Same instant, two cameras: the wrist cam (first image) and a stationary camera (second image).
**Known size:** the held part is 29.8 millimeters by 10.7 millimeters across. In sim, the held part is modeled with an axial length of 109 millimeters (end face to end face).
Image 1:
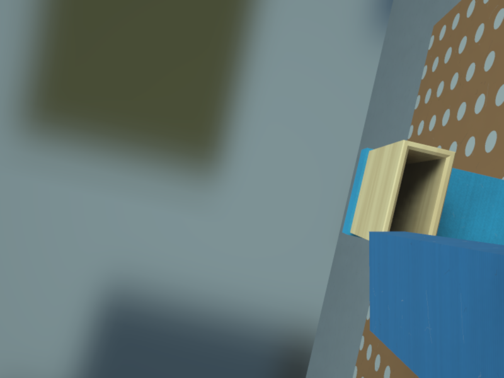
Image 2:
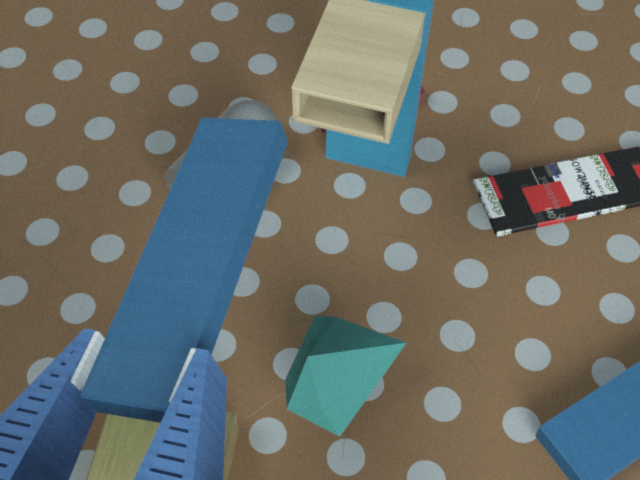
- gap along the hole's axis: 25.0 mm
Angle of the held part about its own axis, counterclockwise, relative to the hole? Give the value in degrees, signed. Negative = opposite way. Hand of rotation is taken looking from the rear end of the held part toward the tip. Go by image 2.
13
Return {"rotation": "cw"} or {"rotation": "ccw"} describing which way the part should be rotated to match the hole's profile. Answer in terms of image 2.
{"rotation": "cw"}
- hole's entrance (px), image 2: (340, 116)
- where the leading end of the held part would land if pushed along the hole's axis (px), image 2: (268, 78)
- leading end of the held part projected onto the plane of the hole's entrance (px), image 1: (367, 267)
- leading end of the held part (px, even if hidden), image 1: (386, 280)
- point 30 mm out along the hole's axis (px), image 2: (317, 177)
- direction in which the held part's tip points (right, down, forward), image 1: [-0.01, 0.04, 1.00]
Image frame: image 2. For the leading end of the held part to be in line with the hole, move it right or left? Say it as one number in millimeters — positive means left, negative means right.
-30.1
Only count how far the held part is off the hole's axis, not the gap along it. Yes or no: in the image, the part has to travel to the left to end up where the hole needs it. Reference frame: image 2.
No
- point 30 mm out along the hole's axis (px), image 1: (451, 200)
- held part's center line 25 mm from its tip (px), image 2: (223, 183)
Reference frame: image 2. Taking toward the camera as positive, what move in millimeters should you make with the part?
-3.7 mm
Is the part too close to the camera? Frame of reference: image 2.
Yes.
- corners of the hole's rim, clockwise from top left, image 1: (409, 148), (447, 157), (426, 248), (388, 239)
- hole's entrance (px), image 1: (417, 198)
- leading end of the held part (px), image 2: (245, 128)
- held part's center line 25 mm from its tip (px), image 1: (413, 293)
